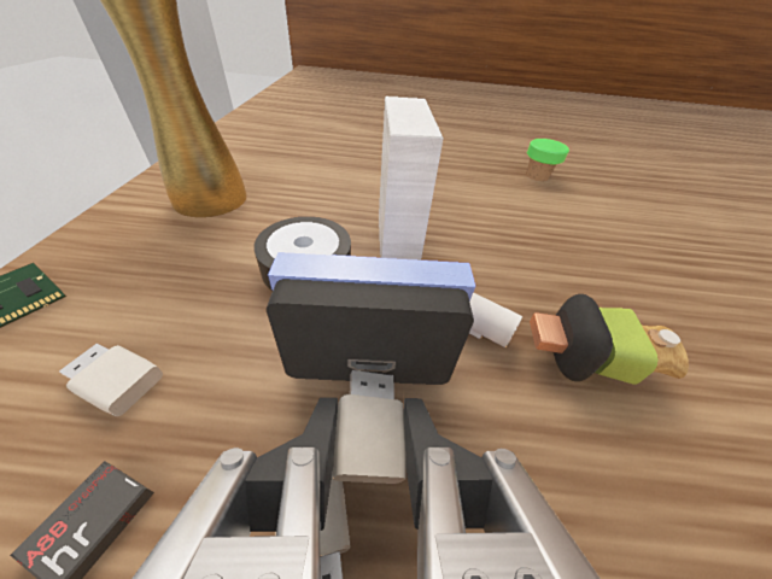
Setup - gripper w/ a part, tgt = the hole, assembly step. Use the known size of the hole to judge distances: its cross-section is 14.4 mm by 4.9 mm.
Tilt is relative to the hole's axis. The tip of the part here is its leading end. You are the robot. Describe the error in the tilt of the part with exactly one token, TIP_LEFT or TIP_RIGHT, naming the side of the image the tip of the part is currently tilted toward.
TIP_LEFT

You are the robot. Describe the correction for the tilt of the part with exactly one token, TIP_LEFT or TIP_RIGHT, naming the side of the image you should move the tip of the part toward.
TIP_RIGHT

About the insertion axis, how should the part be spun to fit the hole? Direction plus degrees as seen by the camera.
CCW 15°

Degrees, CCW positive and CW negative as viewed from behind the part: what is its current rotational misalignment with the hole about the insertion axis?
-15°

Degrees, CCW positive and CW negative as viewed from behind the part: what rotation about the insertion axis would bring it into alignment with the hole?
15°

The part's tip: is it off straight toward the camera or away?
Toward, by 3°.

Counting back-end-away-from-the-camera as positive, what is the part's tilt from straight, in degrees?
3 degrees

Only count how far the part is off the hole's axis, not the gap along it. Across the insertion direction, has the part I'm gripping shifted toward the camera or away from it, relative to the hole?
It has shifted toward the camera.

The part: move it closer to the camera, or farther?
Farther

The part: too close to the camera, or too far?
Too close
